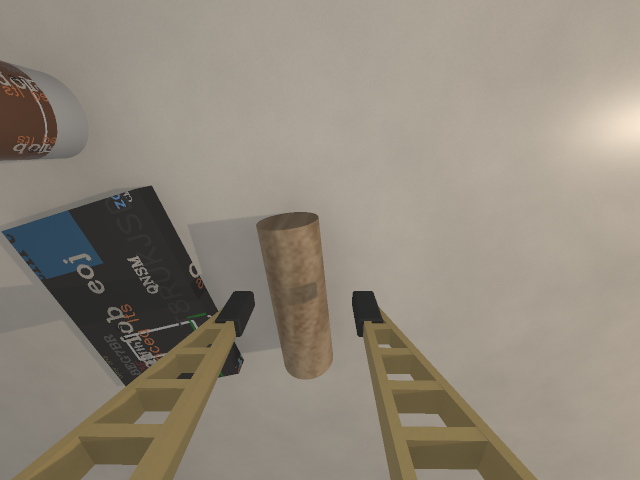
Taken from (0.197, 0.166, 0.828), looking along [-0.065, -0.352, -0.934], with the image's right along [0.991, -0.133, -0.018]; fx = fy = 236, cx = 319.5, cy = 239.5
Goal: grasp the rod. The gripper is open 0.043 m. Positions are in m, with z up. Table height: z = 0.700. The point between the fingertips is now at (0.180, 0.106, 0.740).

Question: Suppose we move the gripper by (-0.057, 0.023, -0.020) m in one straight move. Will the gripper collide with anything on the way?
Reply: Yes
